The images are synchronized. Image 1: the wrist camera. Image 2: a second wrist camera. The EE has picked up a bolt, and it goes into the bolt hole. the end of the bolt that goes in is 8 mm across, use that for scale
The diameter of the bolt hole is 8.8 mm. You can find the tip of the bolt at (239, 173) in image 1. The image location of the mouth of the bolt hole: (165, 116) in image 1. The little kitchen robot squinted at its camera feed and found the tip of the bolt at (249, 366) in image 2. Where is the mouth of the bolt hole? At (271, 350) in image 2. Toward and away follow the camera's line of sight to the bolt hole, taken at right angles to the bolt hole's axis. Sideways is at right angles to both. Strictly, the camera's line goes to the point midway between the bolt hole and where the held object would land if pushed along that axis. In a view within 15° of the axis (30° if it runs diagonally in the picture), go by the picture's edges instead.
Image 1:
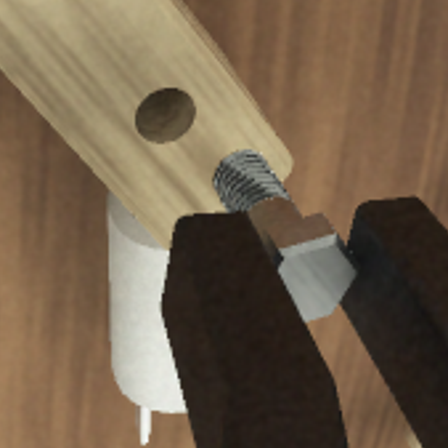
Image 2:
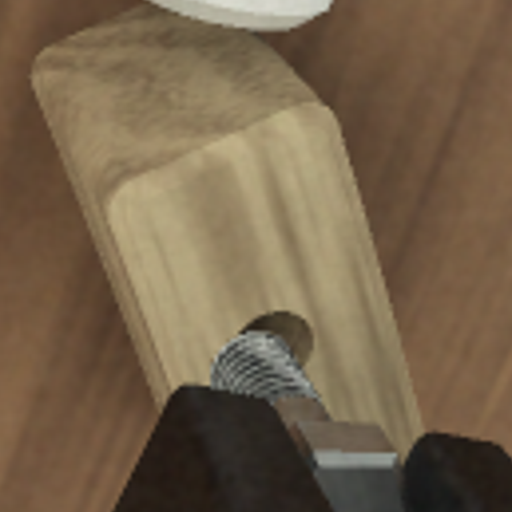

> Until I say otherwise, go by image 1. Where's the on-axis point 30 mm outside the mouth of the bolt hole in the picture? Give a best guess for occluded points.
(228, 240)

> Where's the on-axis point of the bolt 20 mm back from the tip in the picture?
(293, 262)

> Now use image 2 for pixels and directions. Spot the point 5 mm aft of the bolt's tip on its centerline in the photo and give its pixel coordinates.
(265, 395)

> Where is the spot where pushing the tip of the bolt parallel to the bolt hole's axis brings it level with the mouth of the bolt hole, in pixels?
(214, 307)

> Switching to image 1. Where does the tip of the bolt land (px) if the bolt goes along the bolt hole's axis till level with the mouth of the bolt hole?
(216, 133)

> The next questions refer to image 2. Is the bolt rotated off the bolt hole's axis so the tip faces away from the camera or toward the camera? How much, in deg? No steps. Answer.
away, 2.4°

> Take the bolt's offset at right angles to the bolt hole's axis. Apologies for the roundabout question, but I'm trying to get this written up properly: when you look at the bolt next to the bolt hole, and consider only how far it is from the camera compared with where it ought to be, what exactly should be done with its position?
Move it farther from the camera
